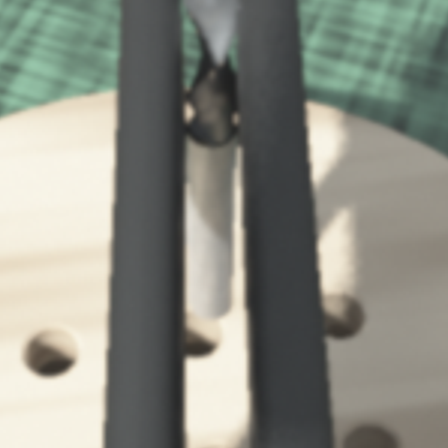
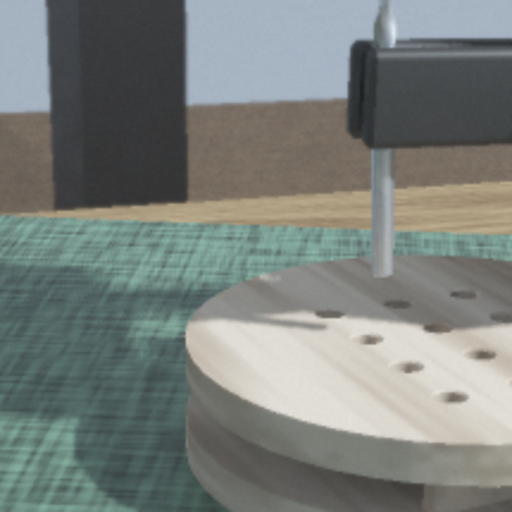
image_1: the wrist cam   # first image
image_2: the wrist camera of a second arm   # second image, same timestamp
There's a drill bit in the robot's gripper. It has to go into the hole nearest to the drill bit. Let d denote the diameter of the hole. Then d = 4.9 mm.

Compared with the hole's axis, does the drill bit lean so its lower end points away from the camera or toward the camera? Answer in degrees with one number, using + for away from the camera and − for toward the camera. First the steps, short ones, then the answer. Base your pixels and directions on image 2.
If it were straight, the drill bit would be seen about 72° from end-on
It's seen about 72° from end-on
Its rear end leans 72 - 72 = 0°
=> 0
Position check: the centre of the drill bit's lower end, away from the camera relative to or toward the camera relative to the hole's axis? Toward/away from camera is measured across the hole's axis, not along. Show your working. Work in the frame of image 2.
Image 2: lower end at (382, 275), hole at (366, 338)
Image 1: lower end at (211, 304), hole at (196, 332)
Let g be the gap along the axis, d the offset away from image 2's camera, and s the offset to the right in image 2
s ≈ 2.2 mm
In image 2 it looks 10.3 mm out along the axis: 0.94 g + 0.35 d = 10.3
In image 1 it looks 1.4 mm across the axis (right is positive): 0.92 d - 0.38 s = 1.4
Solving: g = 10.1 mm, d = 2.4 mm
=> Away
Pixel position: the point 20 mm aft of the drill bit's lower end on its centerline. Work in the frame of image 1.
(211, 157)
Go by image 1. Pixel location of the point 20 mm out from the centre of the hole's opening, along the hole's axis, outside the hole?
(192, 209)
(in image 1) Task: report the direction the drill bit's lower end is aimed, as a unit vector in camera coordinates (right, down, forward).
[0.02, 0.65, 0.76]
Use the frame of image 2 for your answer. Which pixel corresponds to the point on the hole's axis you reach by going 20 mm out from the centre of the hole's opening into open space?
(370, 219)
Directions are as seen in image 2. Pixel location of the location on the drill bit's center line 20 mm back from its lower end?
(383, 153)
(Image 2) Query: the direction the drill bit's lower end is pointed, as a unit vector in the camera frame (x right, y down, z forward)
[-0.01, 0.94, 0.35]
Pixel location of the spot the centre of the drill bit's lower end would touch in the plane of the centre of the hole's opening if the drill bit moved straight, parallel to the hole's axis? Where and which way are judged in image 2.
(379, 333)
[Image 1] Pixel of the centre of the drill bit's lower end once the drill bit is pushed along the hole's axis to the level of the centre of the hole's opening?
(212, 360)
